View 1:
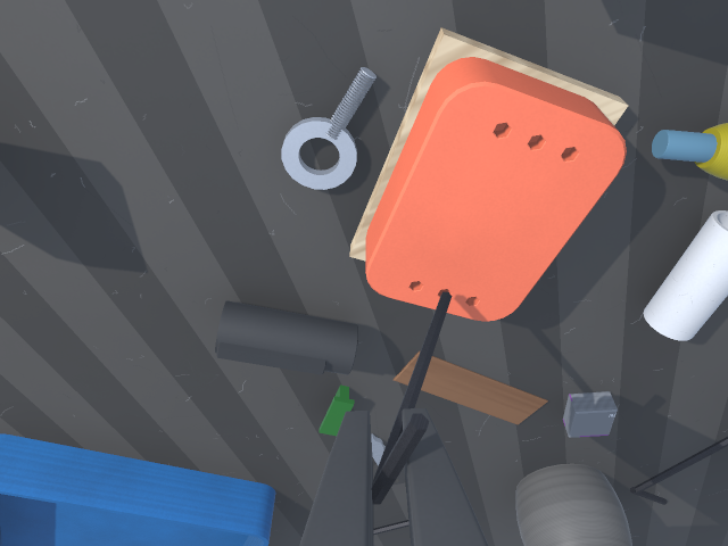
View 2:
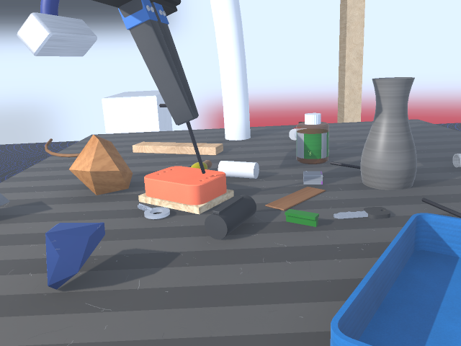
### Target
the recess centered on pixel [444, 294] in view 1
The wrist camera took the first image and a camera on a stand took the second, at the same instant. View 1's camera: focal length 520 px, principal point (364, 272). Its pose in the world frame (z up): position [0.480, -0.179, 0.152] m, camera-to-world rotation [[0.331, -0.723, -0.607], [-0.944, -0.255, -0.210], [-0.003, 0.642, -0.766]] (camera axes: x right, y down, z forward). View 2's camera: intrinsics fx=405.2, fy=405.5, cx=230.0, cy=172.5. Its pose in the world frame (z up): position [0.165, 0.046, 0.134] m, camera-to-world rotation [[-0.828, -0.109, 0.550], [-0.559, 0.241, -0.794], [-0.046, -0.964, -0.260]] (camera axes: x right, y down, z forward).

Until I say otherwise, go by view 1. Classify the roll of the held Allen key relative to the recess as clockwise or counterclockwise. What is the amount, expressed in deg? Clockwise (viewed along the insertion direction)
Hard to tell from this view: probably between 14° clockwise and 19° counterclockwise. A closer look or another angle would help.

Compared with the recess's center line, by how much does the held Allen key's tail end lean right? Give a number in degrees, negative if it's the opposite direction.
-17

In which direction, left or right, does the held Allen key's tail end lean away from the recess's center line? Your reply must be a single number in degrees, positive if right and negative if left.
-17

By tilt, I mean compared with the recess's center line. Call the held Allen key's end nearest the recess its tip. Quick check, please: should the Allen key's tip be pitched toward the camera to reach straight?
Yes

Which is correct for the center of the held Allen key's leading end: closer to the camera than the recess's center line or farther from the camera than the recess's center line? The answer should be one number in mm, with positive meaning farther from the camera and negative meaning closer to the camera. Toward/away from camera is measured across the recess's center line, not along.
-3.6
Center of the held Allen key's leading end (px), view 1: (446, 295)
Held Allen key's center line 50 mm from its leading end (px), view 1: (402, 422)
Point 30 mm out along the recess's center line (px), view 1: (458, 370)
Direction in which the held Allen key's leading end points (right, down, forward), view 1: [0.32, -0.52, 0.79]
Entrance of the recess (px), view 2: (208, 177)
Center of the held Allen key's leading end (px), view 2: (203, 173)
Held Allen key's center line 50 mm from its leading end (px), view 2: (188, 124)
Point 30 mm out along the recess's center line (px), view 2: (206, 145)
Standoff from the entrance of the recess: 4.6 mm
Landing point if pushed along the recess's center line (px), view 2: (204, 177)
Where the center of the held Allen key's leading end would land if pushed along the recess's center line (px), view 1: (444, 285)

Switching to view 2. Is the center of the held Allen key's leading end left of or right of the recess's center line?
Left

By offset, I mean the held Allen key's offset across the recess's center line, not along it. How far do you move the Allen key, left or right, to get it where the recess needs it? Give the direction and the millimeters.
3.5 mm right

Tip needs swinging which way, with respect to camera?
Toward the camera.

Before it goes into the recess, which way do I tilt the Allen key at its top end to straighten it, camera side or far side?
Far side
